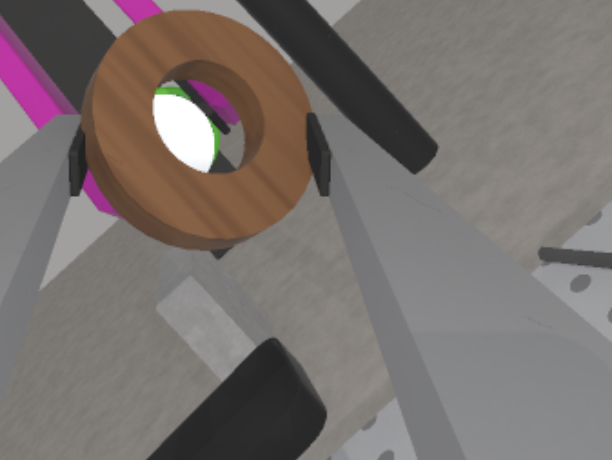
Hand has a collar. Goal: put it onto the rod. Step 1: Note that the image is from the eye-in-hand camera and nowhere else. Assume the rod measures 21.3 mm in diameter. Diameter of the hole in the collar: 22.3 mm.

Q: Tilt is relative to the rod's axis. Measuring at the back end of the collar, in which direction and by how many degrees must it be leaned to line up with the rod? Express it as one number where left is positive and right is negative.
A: +22°

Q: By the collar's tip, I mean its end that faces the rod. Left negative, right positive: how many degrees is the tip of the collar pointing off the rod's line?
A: -22°

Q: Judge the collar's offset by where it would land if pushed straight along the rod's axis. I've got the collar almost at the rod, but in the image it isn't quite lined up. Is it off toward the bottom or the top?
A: top

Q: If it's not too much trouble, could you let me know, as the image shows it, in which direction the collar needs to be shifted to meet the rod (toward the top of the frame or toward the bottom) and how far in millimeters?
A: Toward the bottom of the frame, 3.3 mm

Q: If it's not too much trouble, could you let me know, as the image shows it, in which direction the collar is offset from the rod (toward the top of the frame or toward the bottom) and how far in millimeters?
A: Toward the top of the frame, 3.3 mm

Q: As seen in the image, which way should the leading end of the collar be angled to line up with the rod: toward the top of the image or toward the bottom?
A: top

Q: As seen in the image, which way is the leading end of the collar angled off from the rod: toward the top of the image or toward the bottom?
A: bottom

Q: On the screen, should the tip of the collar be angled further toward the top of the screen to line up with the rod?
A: Yes

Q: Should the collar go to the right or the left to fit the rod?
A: It should go to the left.
